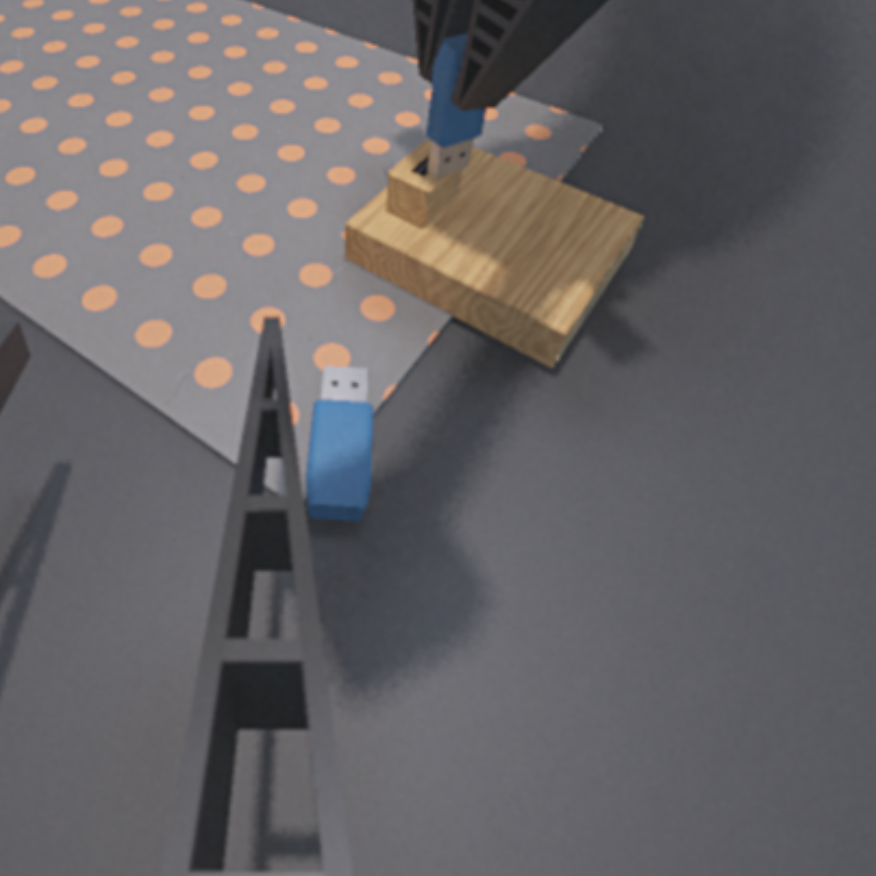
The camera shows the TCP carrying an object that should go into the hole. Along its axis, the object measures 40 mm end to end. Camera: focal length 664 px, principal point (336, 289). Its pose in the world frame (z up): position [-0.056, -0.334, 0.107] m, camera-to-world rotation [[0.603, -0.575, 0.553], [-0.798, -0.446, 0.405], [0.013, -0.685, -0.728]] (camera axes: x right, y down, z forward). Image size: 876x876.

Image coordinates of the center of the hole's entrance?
(427, 164)

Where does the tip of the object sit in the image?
(448, 169)

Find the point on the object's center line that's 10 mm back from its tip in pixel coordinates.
(452, 140)

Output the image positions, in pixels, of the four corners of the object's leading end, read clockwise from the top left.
(427, 170), (460, 159), (468, 167), (435, 178)

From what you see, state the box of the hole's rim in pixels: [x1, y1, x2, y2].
[409, 152, 444, 177]

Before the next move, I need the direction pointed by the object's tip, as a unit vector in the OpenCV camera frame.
[-0.01, 0.69, 0.73]

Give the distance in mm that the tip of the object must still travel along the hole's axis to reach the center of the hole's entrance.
1.1 mm

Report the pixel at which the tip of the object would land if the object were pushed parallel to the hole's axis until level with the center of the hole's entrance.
(447, 172)

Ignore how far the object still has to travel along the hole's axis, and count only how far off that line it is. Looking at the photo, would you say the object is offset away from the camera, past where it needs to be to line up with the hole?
No

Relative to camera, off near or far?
Near

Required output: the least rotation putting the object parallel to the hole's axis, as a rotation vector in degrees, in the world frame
[0, 0, 0]

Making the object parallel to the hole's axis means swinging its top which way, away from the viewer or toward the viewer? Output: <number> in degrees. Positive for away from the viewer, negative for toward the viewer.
0.0

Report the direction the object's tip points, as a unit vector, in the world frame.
[0.00, 0.00, -1.00]

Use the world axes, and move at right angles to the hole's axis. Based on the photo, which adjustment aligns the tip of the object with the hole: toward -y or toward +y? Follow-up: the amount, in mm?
6.8 mm +y

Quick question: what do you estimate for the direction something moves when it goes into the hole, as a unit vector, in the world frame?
[0.00, 0.00, -1.00]

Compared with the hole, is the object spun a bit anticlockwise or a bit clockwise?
clockwise
